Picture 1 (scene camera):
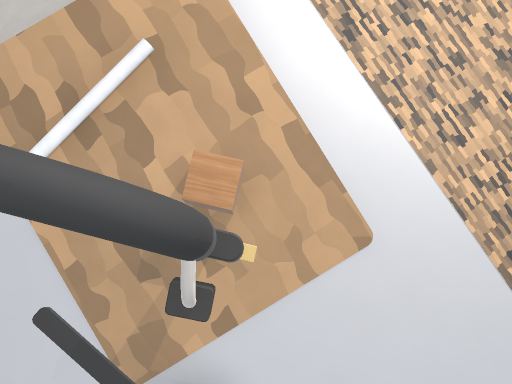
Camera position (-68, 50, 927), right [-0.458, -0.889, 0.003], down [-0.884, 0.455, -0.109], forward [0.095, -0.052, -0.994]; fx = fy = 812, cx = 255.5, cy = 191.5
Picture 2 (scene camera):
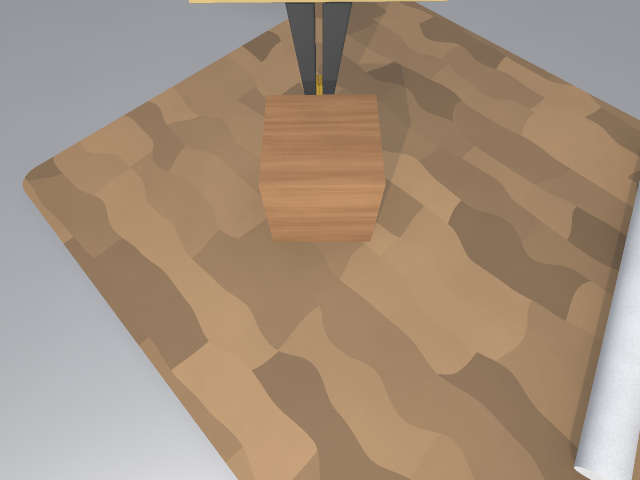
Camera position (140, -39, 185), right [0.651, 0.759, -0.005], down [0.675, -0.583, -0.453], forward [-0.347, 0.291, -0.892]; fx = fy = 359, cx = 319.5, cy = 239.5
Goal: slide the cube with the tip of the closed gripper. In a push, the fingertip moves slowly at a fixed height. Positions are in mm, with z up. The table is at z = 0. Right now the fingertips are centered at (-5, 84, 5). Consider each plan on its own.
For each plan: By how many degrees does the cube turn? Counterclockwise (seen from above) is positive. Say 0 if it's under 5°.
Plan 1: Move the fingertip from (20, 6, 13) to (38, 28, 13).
0
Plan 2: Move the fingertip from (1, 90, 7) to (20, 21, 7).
33
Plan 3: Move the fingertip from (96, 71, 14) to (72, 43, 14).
-15
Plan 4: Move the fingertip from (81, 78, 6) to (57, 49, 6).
0
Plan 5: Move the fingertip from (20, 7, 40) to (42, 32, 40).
0
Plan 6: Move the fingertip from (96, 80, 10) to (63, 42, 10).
-9
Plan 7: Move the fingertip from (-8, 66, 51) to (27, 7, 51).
42
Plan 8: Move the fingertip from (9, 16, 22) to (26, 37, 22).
-13
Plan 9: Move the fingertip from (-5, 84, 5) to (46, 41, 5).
0
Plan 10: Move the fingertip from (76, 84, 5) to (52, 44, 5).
0
